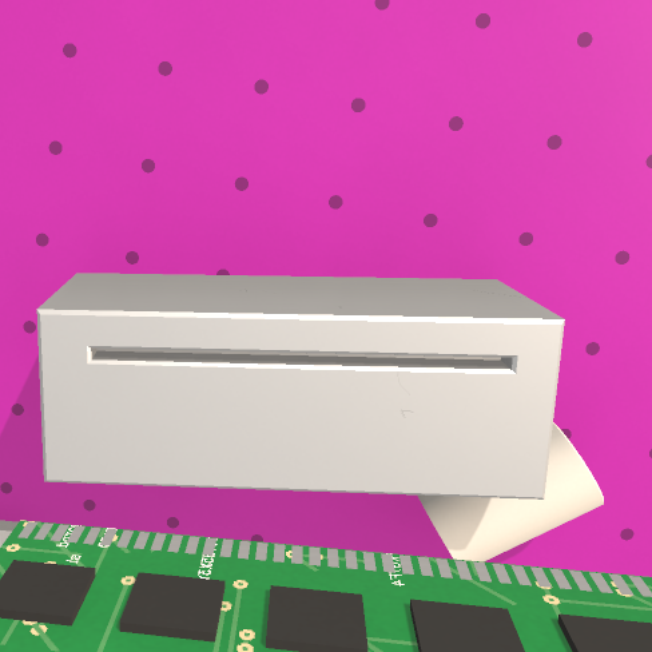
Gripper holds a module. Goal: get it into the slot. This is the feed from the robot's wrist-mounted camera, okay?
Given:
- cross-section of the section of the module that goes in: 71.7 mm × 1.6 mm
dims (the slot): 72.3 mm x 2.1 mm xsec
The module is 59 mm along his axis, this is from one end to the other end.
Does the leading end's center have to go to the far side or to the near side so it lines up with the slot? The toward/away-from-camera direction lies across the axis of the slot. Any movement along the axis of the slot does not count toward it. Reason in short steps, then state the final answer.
Leading end at [315, 552], slot at [297, 359]
Gap along the axis ≈ 45.3 mm
Pushed straight in, it lands at [289, 408]
Its miss has a component of 46.4 px to the far side
Scale that way ≈ 5.48 px/mm
Offset = 46.4 / 5.48 = 8.5 mm
=> near side
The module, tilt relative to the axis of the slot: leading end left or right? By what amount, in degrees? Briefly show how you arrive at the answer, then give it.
Leading end at [315, 552]
10 mm back along its center line: [316, 605]
If it were straight, that would be at [325, 605]
The difference has a component of 8.8 px left
At about 9.76 px/mm, that's 8.8 / 9.76 = 0.9 mm
Its back end leans asin(0.9 / 10) = 5° that way, so its leading end points right
=> 5° right
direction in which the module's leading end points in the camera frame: [0.16, -0.21, 0.96]
